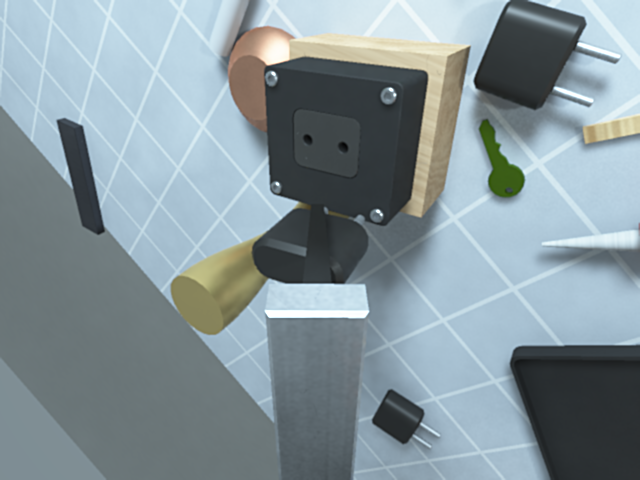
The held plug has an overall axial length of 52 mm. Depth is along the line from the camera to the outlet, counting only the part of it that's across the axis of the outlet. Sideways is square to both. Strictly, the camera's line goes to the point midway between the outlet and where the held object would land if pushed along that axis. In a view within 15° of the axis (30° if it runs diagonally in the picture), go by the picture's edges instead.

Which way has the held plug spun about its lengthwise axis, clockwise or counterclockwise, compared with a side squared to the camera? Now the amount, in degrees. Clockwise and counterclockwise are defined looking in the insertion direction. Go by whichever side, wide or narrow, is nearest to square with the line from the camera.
counterclockwise, 34°
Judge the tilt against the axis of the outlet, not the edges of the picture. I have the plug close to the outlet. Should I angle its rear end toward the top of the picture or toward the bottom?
Top
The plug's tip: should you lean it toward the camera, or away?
toward
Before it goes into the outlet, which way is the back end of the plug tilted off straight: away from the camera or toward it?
The back end is tilted 5° toward the camera.
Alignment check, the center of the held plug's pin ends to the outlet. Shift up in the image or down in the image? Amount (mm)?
up, 32.0 mm
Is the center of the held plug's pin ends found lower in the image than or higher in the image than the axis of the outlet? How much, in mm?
lower, 32.0 mm
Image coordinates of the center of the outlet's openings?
[324, 143]
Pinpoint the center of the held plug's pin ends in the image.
[342, 214]
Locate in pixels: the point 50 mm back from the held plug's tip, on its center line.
[295, 267]
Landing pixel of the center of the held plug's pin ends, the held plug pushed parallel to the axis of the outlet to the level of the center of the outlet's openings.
[346, 211]
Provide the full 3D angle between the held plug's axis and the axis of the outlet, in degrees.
6°
